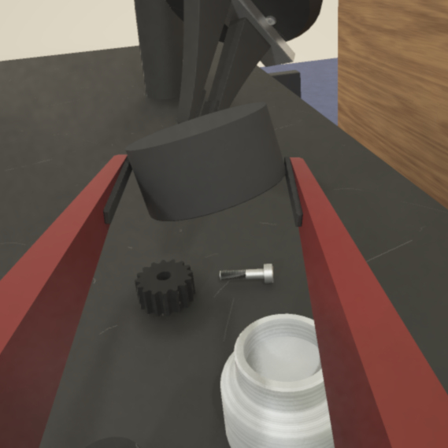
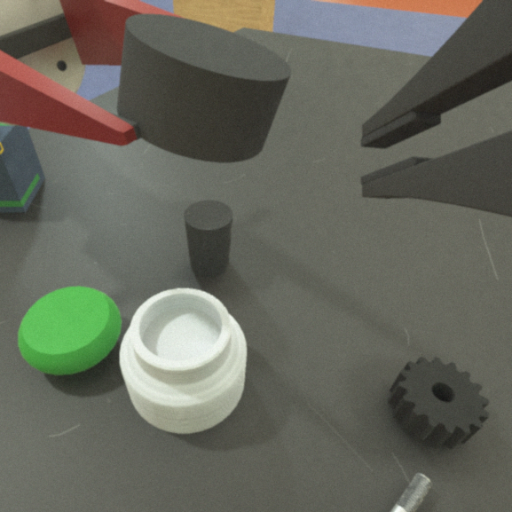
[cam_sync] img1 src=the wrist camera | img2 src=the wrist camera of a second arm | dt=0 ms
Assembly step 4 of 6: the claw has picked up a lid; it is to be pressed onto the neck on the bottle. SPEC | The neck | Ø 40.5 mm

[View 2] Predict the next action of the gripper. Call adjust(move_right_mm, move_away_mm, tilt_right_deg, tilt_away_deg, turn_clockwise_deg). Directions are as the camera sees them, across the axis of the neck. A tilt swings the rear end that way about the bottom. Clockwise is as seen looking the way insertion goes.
adjust(-9.7, -18.7, -16, -1, 0)
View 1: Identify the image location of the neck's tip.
[285, 347]
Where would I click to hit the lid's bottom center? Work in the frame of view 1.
[217, 190]
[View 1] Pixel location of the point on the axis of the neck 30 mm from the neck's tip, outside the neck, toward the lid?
[282, 284]
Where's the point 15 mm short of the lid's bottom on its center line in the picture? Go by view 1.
[202, 146]
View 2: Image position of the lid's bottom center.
[192, 123]
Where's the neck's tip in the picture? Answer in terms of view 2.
[180, 324]
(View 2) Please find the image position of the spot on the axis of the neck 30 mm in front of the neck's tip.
[174, 271]
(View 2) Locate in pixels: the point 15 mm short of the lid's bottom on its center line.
[205, 71]
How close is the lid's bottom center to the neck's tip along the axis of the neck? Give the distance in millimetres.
73.7 mm
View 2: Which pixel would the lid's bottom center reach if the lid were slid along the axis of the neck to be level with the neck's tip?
[201, 287]
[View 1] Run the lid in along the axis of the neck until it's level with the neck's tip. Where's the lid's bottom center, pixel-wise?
[236, 367]
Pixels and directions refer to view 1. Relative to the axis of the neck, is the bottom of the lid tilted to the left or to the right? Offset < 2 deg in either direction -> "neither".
Right
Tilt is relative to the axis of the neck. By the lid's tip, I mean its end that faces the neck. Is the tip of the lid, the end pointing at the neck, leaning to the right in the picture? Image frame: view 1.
Yes
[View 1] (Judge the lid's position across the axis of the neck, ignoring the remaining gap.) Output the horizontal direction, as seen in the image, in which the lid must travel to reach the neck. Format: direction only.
right
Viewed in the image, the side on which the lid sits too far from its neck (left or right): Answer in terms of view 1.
Left
